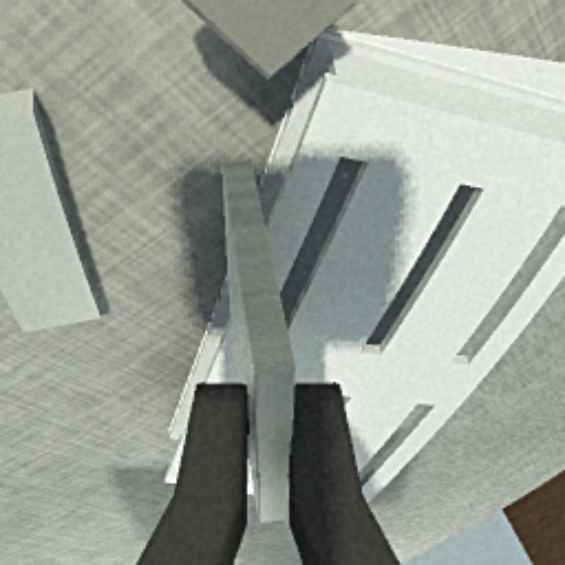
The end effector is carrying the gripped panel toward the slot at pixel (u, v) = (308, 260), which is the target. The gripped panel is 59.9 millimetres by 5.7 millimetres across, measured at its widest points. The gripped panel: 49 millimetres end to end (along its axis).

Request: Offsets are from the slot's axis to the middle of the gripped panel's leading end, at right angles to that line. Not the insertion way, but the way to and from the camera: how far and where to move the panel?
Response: 3.5 mm farther from the camera
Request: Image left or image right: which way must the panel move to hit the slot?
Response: Image right
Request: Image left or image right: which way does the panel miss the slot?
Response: Image left
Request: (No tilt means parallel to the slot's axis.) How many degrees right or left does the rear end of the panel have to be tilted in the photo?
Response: 8° left.
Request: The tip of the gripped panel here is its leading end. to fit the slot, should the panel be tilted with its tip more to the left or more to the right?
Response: right
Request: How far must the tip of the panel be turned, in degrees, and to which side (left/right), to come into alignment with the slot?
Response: 8 degrees, right
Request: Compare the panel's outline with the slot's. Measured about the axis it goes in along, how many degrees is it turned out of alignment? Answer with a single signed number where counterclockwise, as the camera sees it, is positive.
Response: +16 degrees
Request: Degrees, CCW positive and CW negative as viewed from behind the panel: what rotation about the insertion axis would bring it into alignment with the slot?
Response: -16°
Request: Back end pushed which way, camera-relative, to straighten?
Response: Toward the camera.
